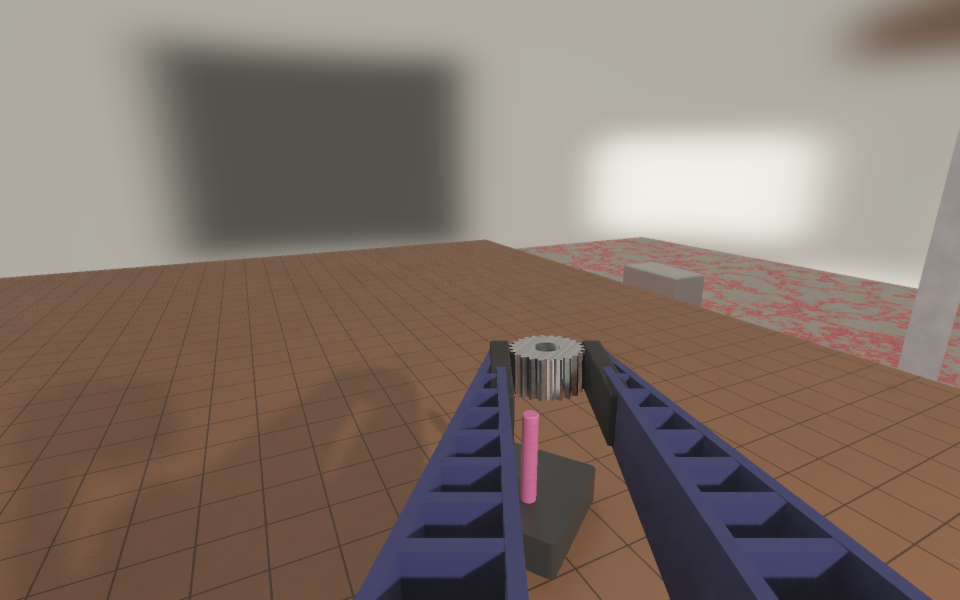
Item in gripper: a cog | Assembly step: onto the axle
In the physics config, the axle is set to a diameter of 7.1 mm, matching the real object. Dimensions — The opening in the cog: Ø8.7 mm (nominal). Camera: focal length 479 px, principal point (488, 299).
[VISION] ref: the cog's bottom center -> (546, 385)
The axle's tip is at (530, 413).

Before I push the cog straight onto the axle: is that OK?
No. Swing the cog's top 2 degrees closer to the camera, pivoting on its bottom. Move the cog 5.5 mm left and 37.0 mm farther from the camera. Then push it straight on.
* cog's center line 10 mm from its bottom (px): (546, 356)
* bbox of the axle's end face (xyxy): [523, 410, 537, 417]
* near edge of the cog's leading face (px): (546, 399)
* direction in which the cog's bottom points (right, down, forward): [0.03, 0.97, 0.24]
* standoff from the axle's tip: 31.8 mm
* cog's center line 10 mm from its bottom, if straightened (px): (547, 356)
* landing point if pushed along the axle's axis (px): (543, 467)
